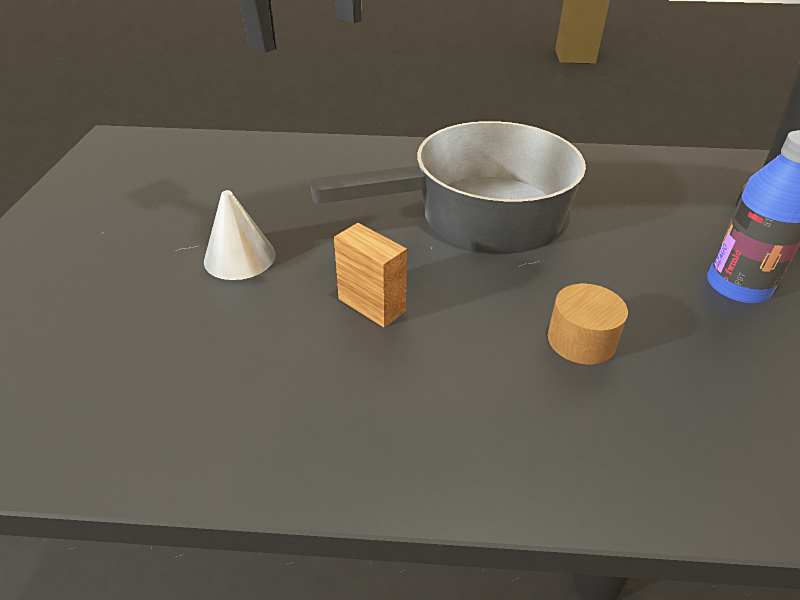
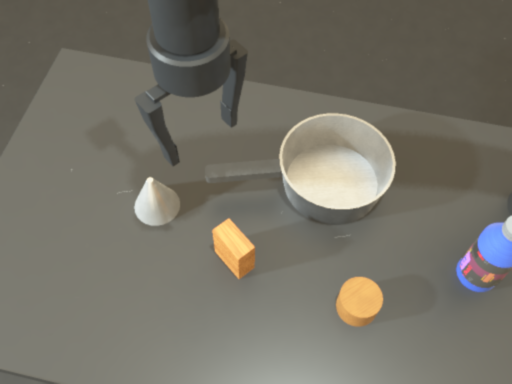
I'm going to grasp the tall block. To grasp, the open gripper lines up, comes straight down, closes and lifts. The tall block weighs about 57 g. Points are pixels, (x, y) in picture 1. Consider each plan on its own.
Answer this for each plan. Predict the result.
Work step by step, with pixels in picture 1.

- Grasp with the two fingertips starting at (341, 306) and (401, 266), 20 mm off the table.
Way in: clear.
The fingers overlap it by 45 mm from their tips.
Width at the pads: 26 mm
Once gripped, the pads press on it head-on.
Weight: about 57 g
Center of mass: (371, 275), 1 mm horizontally from the middle of where it's gripped
The pads can hold that.
Answer: It's held firmly, and lifts cleanly.

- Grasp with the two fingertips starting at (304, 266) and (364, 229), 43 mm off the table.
Way in: clear.
Between the pads: nothing. They close 4 mm to the side of it.
Answer: The fingers miss it, and close on air.
